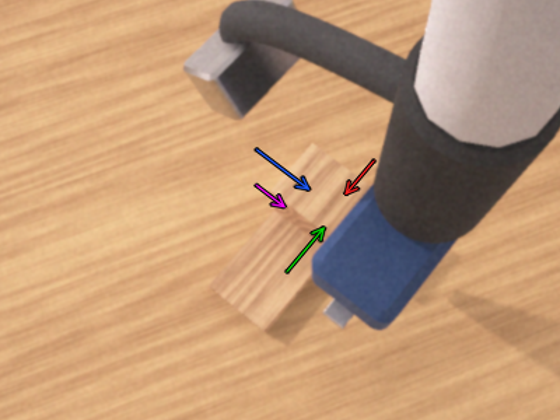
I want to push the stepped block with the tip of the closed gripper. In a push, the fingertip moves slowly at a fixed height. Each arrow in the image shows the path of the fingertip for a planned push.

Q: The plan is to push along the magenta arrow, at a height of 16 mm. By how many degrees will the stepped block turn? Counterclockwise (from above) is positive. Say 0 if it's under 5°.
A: 0
